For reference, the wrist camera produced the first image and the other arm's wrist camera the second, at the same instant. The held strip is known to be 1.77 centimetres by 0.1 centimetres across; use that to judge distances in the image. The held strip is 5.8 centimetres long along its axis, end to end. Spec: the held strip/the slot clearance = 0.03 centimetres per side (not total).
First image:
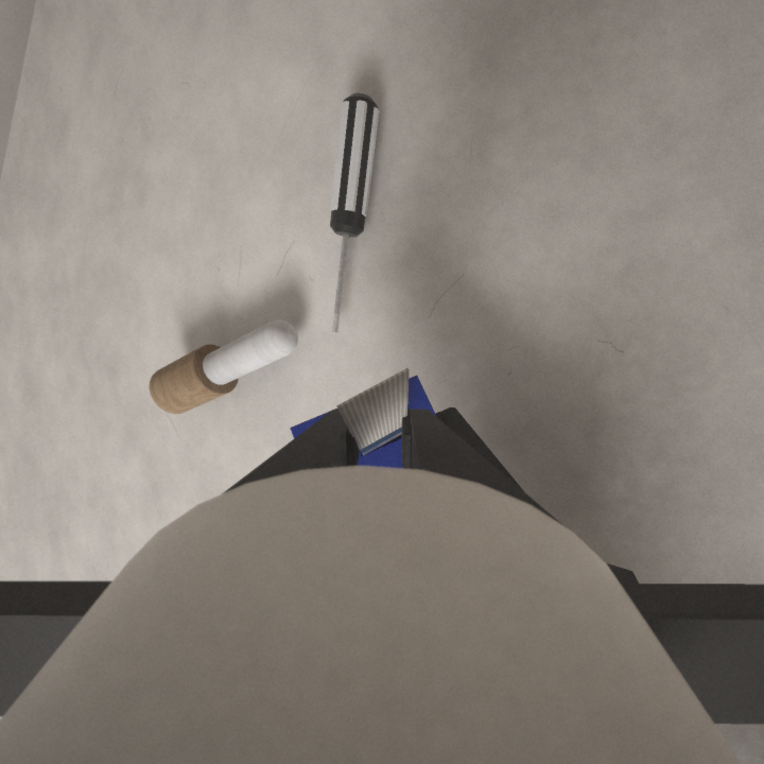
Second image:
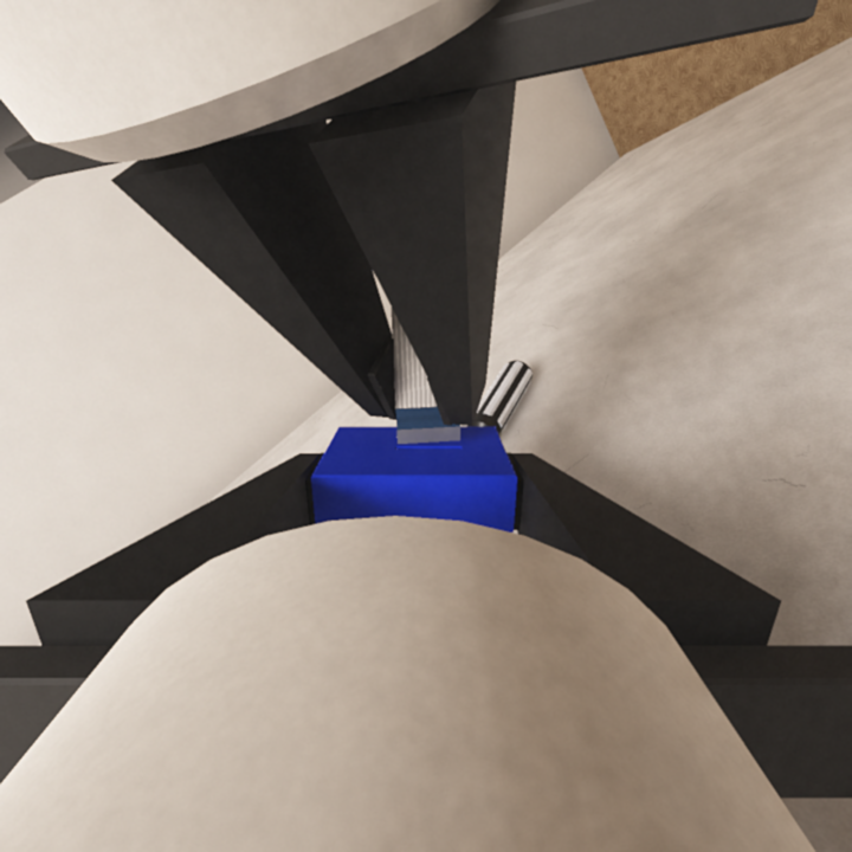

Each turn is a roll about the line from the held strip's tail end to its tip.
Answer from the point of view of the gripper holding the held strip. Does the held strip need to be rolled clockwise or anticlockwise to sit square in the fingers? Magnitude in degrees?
29.0° clockwise
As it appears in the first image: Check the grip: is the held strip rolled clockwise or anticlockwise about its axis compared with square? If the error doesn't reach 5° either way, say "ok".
Anticlockwise
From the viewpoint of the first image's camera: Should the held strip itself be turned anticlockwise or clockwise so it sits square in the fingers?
Clockwise
